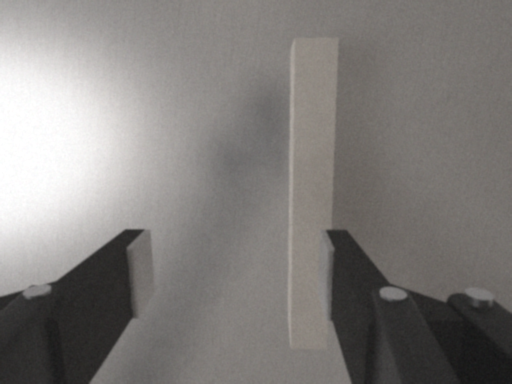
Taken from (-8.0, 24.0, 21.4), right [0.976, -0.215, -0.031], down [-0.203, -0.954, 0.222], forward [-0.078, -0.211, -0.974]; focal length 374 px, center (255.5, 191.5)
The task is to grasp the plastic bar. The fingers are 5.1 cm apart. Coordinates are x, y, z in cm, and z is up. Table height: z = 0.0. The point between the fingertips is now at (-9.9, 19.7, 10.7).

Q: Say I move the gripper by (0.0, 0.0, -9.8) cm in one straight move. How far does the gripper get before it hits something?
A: About 7.5 cm

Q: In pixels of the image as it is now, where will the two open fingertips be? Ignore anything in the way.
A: (204, 191) and (295, 191)
